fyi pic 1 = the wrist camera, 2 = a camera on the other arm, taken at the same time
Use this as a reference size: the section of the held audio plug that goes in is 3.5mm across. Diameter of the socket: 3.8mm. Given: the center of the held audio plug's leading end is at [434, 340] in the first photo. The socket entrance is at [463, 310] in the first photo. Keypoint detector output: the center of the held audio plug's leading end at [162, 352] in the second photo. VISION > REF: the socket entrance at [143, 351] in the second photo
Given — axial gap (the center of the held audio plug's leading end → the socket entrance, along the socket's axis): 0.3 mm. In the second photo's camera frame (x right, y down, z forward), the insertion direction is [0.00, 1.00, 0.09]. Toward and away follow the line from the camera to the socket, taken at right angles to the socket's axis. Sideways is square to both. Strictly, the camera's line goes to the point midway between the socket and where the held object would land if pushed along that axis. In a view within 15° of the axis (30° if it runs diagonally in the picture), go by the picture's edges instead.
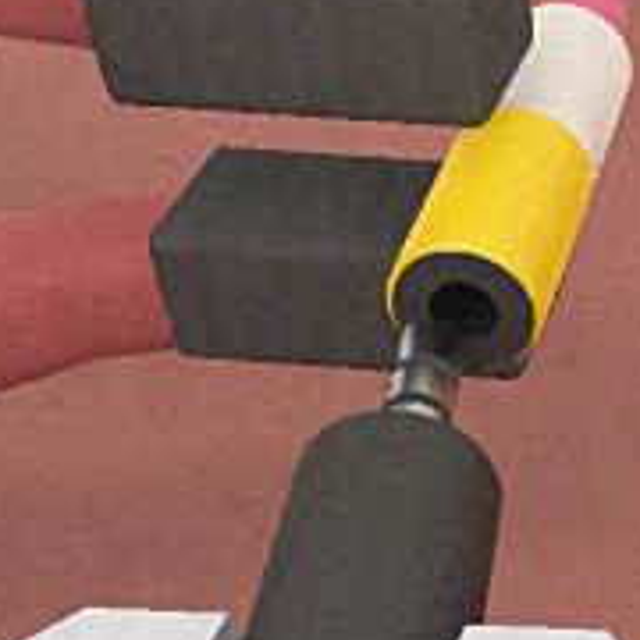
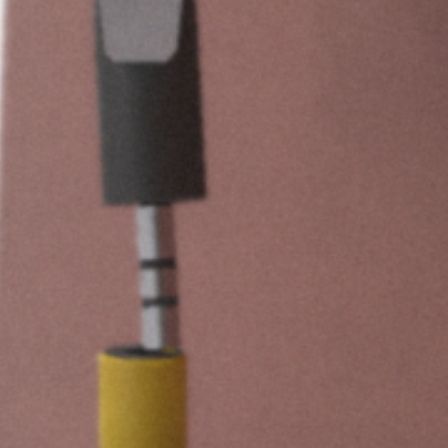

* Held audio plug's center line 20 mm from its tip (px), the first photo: [381, 570]
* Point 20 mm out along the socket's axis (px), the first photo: [361, 554]
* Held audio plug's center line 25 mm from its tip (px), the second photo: [149, 85]
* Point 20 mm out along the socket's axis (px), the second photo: [143, 139]
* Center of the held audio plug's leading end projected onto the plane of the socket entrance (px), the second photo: [162, 355]
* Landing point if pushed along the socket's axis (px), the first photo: [436, 336]
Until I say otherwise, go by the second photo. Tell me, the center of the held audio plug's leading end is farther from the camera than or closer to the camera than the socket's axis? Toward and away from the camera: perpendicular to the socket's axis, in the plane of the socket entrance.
Closer
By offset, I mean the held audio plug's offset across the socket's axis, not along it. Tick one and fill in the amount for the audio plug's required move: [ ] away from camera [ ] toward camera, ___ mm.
Away from camera, 1.7 mm
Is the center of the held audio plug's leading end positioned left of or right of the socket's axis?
Right
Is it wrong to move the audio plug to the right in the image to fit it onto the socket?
Yes
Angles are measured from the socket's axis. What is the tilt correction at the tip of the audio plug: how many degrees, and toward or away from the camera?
7.3° away from the camera
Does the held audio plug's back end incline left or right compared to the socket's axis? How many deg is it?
Left, 2.9 degrees
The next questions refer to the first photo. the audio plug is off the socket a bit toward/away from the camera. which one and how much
away, 2.4 mm
